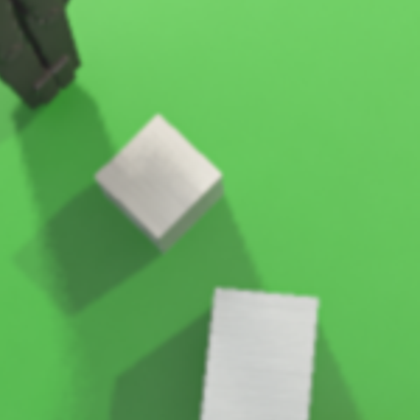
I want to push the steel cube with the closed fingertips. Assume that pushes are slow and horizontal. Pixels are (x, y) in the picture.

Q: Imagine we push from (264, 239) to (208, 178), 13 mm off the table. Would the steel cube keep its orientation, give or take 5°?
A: No.
